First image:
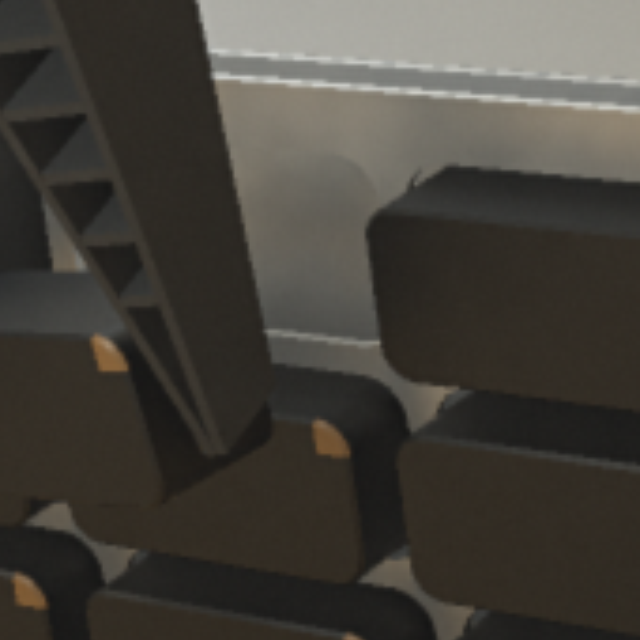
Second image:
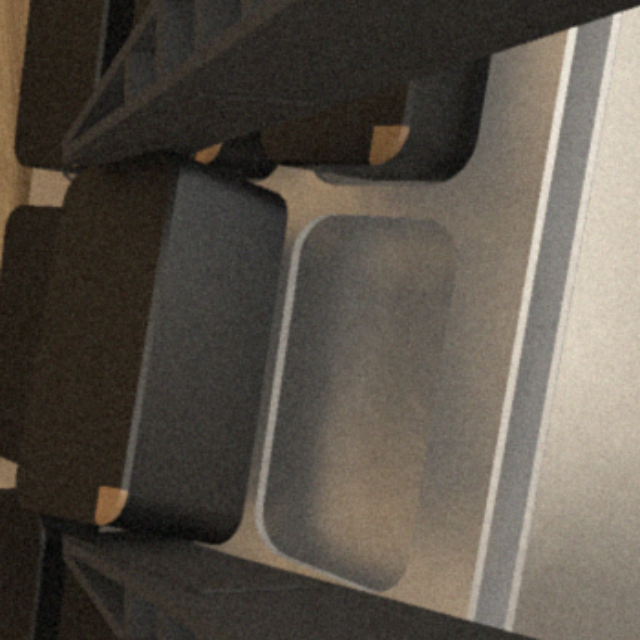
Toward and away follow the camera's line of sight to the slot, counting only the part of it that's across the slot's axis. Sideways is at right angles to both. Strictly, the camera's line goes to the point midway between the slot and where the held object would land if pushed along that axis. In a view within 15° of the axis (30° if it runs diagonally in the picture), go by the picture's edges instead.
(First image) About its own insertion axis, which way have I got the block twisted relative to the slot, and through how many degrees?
Counterclockwise, through 9 degrees.
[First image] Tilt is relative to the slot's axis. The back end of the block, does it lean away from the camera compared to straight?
Yes
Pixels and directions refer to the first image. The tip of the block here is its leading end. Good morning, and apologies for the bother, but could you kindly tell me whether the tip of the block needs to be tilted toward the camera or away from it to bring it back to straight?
Away
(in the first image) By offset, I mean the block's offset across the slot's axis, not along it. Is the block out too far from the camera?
Yes
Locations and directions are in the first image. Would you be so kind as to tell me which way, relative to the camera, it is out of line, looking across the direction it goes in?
Away from the camera
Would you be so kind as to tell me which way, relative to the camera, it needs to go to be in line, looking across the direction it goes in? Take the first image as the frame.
Toward the camera
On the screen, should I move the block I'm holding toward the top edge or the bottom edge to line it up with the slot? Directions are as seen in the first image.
top
